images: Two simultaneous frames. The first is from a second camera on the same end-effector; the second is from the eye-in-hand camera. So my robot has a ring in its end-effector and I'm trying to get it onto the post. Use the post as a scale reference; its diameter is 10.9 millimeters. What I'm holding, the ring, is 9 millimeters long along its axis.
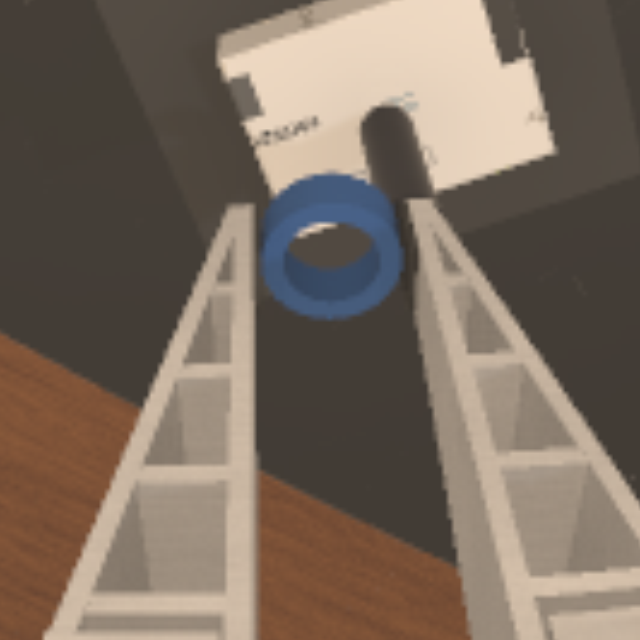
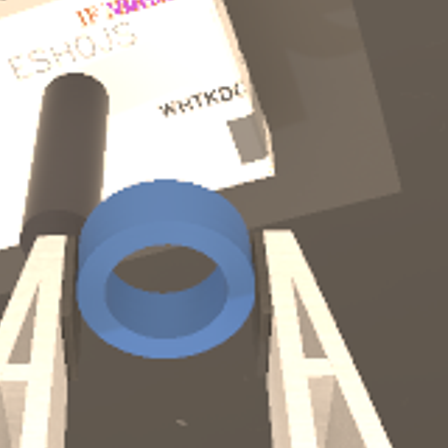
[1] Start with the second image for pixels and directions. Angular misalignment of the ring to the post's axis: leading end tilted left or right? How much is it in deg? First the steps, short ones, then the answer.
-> Leading end at [164, 248]
10 mm back along its center line: [166, 295]
If it were straight, that would be at [163, 298]
The difference has a component of 2.2 px right
At about 7.79 px/mm, that's 2.2 / 7.79 = 0.3 mm
Its back end leans asin(0.3 / 10) = 2° that way, so its leading end points left
Answer: left, 2°

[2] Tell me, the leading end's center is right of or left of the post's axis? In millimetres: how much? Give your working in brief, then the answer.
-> Leading end at [164, 248], post at [59, 241]
Gap along the axis ≈ 1.6 mm
Pushed straight on, it lands at [164, 241]
Its miss has a component of 104.9 px right
Scale that way ≈ 7.35 px/mm
Offset = 104.9 / 7.35 = 14.3 mm
Answer: right, 14.3 mm

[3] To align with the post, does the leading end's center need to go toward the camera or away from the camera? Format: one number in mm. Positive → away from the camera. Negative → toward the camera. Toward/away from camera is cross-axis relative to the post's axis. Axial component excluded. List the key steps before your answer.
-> The second image: leading end at [164, 248], post at [59, 241]
The first image: leading end at [329, 230], post at [411, 223]
Let g be the gap along the axis, d the offset away from the second image's camera, and s the offset to the right in the second image
s ≈ 14.3 mm
In the second image it looks -0.6 mm out along the axis: 0.64 g + 0.77 d - 0.06 s = -0.6
In the first image it looks -2.4 mm out along the axis: 0.53 g - 0.8 d - 0.29 s = -2.4
Solving: g = 1.7 mm, d = -1.1 mm
Answer: 1.1
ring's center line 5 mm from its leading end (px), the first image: [330, 247]
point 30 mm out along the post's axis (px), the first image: [438, 326]
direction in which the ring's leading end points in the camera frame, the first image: [0.02, -0.52, 0.85]
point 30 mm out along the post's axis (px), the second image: [41, 403]
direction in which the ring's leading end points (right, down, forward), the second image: [-0.01, -0.73, 0.69]
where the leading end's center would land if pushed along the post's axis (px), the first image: [328, 225]

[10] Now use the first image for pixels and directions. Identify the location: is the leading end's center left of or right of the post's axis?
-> left

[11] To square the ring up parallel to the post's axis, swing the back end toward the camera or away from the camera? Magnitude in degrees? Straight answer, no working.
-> toward, 2°
